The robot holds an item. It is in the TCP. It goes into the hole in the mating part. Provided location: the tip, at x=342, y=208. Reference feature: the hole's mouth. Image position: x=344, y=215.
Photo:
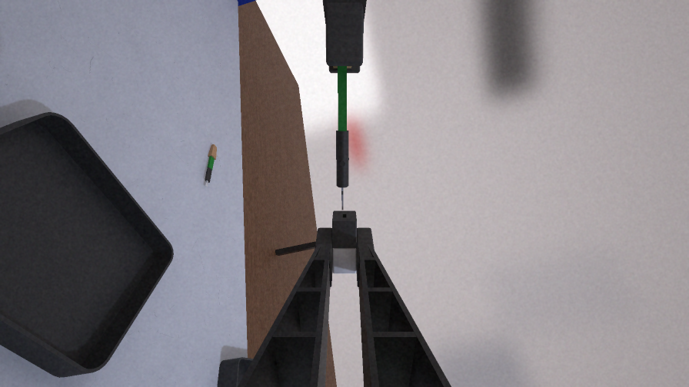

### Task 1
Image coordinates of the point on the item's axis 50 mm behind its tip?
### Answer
x=342, y=91
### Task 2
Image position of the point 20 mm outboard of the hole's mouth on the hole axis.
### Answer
x=344, y=169
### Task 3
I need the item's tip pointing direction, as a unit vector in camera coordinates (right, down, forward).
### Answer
[0.00, 0.97, 0.26]
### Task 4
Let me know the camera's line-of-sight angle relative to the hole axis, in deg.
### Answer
71°
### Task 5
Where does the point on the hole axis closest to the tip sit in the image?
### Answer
x=344, y=214
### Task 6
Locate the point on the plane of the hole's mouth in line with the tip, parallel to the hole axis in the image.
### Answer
x=342, y=210
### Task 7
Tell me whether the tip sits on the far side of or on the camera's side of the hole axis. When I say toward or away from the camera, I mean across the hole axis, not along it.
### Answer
Far side
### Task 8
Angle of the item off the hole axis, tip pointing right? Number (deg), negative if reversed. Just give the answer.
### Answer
0
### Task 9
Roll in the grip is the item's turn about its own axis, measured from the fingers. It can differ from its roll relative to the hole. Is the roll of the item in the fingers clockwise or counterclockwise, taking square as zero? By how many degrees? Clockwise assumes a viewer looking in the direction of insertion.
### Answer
Unclear from this view: probably between 44° clockwise and 6° counterclockwise. I'd look again from closer, or from another side.
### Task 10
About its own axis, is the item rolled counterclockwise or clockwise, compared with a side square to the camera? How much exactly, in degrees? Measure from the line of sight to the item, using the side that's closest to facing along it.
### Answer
Unclear from this view: probably between 25° clockwise and 26° counterclockwise. I'd look again from closer, or from another side.
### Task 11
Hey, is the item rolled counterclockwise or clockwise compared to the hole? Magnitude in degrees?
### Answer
Unclear from this view: somewhere between 29° clockwise and 22° counterclockwise. A closer look or another angle would help.
